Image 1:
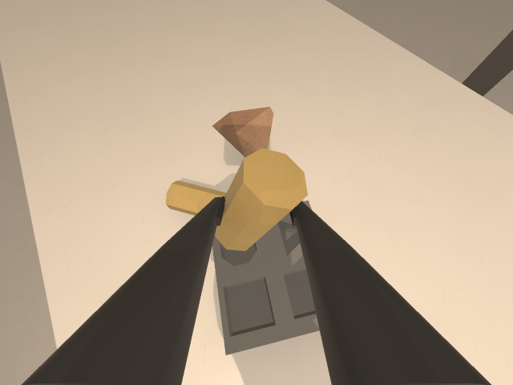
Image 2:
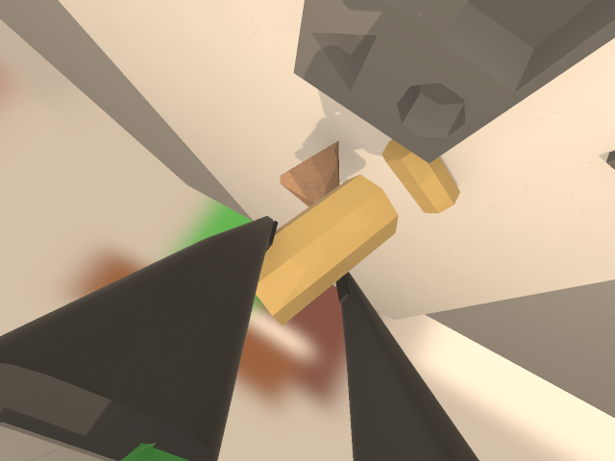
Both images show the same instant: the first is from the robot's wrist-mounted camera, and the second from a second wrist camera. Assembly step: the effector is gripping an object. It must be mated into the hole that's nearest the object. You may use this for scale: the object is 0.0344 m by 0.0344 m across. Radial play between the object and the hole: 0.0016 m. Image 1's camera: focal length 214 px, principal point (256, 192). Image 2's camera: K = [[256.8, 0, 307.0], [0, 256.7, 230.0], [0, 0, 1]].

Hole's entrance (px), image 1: (238, 246)
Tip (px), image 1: (236, 227)
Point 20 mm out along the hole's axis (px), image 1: (236, 242)
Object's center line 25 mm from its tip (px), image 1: (247, 214)
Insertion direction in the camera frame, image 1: [0.00, 0.45, 0.89]
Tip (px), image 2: (370, 205)
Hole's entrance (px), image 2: (429, 113)
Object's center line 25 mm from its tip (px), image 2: (333, 233)
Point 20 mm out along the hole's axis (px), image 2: (415, 138)
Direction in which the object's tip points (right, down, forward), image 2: [0.78, -0.58, 0.23]
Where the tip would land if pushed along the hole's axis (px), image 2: (426, 106)
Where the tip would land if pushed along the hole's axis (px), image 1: (242, 248)
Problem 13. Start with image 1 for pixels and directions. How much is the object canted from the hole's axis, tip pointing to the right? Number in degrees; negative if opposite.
-21
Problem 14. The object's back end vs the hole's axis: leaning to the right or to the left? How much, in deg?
21 degrees right
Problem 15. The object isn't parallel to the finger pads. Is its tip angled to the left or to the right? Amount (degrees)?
21 degrees left
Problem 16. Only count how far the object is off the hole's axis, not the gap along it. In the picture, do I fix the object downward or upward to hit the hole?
Fix it upward in the picture.
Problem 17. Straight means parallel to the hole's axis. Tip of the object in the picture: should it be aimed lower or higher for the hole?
higher
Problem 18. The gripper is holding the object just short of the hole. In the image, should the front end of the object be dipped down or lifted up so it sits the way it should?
up
